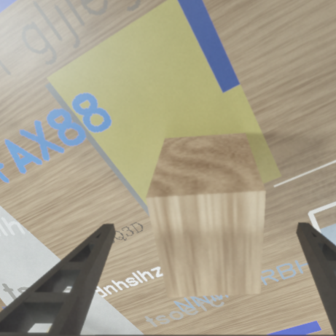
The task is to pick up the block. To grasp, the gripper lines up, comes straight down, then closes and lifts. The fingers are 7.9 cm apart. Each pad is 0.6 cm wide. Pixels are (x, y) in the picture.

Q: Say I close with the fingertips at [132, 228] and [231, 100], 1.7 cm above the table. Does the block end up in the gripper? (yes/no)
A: no
